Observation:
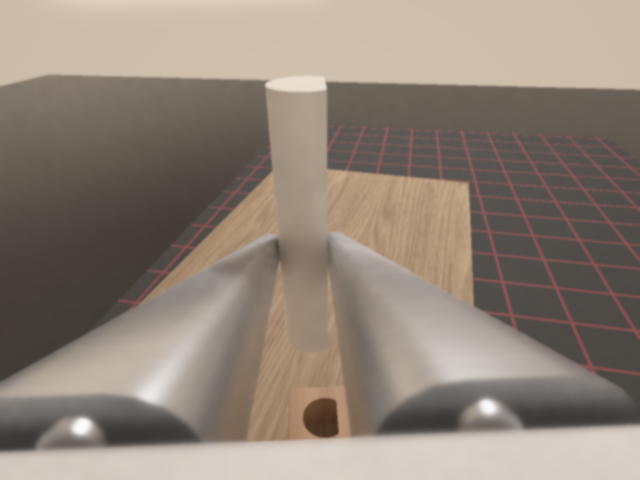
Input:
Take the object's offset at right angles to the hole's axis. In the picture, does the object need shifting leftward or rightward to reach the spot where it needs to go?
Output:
It needs shifting rightward.
